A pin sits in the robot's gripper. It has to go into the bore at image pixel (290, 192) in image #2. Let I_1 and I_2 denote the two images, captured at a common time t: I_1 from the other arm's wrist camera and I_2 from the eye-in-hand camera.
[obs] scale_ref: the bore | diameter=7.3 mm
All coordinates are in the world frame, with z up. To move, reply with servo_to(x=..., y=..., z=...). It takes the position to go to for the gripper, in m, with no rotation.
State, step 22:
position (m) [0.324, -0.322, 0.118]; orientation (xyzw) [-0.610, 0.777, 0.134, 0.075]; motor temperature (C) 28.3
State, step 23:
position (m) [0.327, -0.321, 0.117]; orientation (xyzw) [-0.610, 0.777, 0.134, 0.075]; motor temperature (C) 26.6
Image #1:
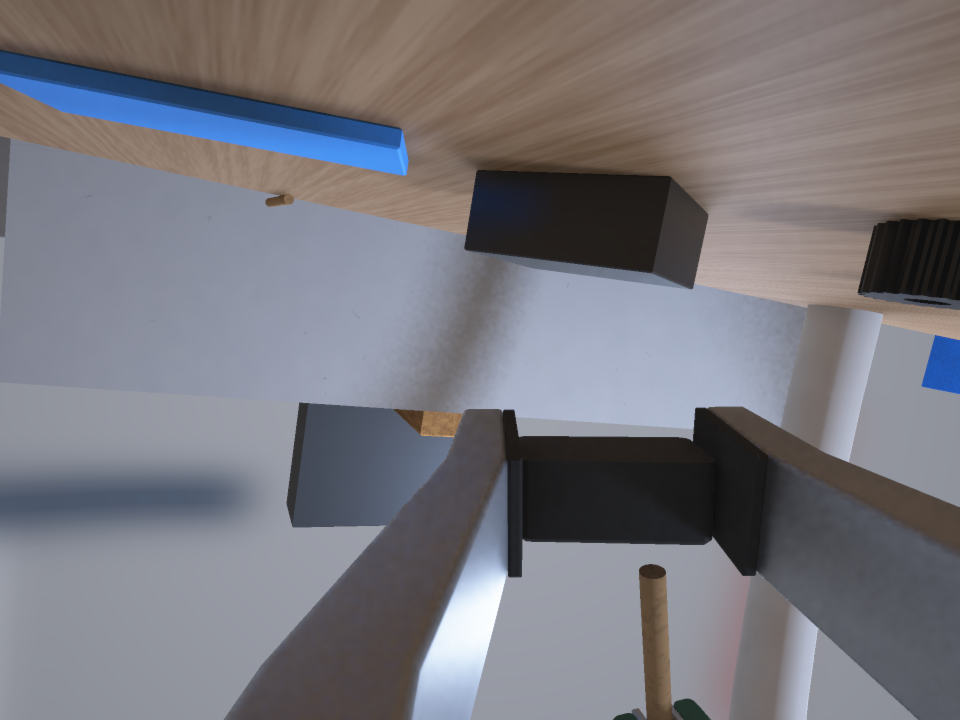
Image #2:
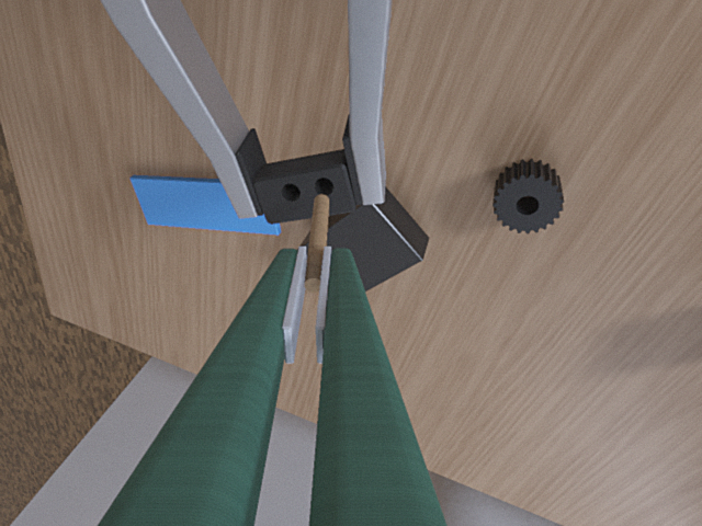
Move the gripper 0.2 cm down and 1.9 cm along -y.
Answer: servo_to(x=0.327, y=-0.340, z=0.115)

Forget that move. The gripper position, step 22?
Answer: [0.324, -0.322, 0.118]

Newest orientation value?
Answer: [-0.610, 0.777, 0.134, 0.075]
